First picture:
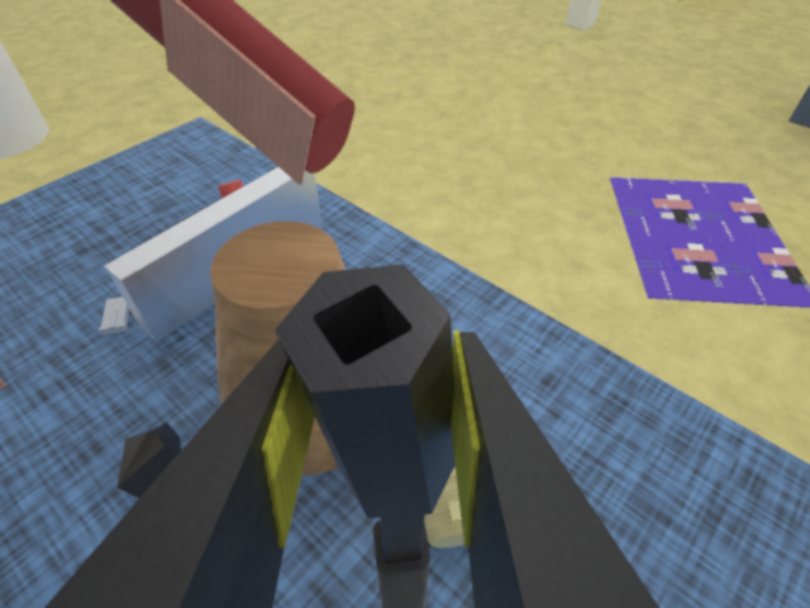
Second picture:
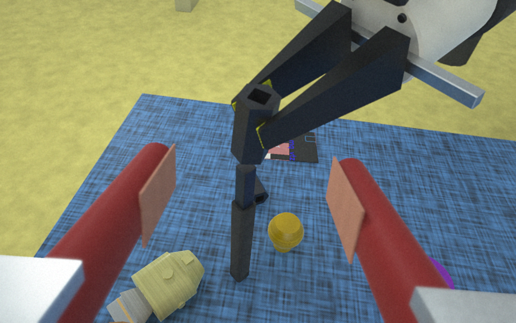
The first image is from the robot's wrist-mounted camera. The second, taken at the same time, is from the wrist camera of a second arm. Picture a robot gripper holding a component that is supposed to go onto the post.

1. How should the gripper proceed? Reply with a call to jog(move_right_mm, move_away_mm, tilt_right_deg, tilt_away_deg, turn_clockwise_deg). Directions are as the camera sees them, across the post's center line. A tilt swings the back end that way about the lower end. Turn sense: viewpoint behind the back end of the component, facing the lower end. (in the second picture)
jog(-1.3, -0.5, -4, 4, 24)
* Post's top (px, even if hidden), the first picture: (400, 484)
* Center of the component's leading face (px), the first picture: (398, 464)
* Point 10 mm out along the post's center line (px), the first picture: (400, 462)
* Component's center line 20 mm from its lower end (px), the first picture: (384, 410)
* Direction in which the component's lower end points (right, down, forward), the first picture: [0.10, 0.65, 0.75]
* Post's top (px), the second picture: (246, 166)
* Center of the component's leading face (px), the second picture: (249, 152)
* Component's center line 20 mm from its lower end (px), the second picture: (253, 128)
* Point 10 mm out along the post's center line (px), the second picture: (247, 155)
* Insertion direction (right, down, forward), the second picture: [-0.06, 0.71, 0.70]
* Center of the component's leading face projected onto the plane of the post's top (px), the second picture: (248, 166)
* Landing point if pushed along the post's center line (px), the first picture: (398, 490)
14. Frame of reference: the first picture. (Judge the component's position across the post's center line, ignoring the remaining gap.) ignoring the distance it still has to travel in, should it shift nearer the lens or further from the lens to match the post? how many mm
further from the lens, 1.4 mm
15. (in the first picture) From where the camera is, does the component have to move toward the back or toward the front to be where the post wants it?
back
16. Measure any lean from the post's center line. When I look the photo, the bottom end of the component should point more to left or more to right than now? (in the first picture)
left
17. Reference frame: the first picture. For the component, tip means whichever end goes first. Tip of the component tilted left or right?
Right
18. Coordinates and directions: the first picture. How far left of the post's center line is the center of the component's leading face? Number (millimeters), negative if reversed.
+0.4
